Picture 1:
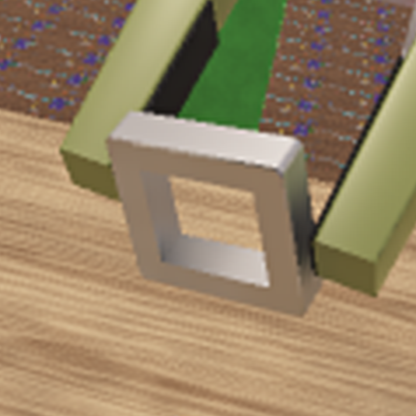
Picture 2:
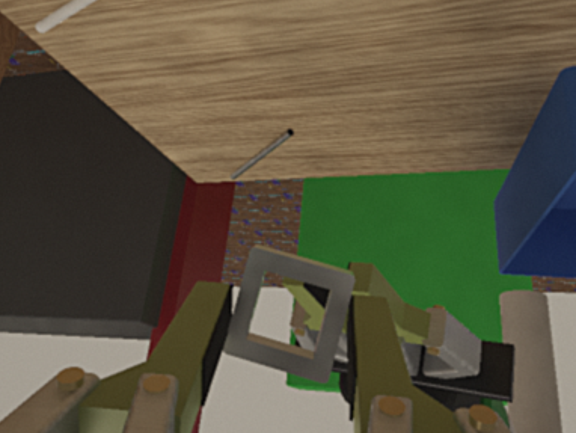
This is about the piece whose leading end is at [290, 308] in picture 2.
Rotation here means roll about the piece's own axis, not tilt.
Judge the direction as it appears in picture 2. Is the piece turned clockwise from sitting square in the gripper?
Yes

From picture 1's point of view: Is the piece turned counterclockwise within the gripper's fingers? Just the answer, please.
Yes

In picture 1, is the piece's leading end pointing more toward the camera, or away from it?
Toward

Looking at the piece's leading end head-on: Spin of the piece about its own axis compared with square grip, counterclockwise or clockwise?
Counterclockwise

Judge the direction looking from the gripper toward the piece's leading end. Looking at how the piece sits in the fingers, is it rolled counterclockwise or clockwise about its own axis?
Clockwise
